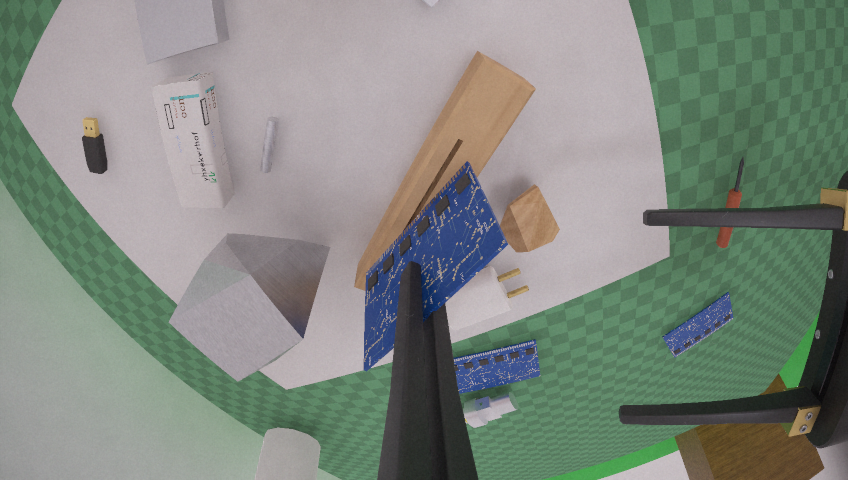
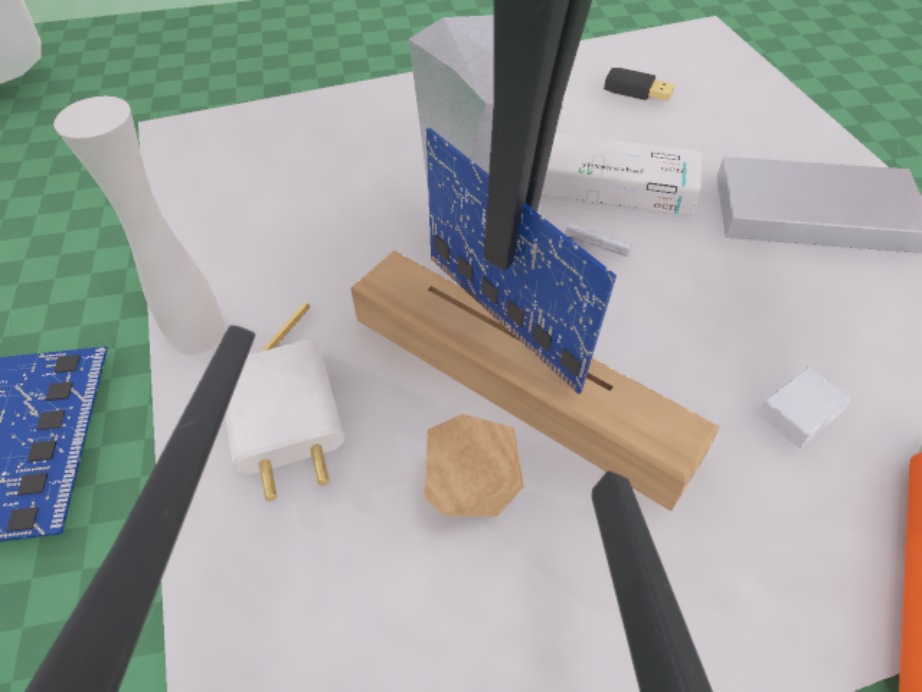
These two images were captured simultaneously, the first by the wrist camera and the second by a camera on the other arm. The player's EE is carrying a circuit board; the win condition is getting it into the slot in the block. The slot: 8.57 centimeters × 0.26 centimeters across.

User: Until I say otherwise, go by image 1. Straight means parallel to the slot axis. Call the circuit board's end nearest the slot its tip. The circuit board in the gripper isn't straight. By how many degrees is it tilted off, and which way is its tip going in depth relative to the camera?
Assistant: 2°, tip away from the camera
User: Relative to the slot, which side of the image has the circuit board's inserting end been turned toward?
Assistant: Left
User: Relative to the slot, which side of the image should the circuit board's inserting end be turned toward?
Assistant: Right
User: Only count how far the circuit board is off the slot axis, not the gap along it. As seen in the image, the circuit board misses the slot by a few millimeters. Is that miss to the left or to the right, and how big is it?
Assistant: To the left, 3.0 mm
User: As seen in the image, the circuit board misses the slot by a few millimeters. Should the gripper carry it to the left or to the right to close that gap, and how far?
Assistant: To the right, 3.0 mm
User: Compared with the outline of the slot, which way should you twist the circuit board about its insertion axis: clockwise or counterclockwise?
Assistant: Twist it counterclockwise.
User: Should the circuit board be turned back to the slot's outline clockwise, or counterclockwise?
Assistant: counterclockwise
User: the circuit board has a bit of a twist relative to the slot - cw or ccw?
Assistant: cw
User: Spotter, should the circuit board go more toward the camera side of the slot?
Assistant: Yes
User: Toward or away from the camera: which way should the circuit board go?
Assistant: Toward the camera
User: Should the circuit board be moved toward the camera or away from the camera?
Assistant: toward the camera
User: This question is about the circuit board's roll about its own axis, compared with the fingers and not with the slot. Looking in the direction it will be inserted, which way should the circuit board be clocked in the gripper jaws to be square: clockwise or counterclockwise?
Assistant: Counterclockwise
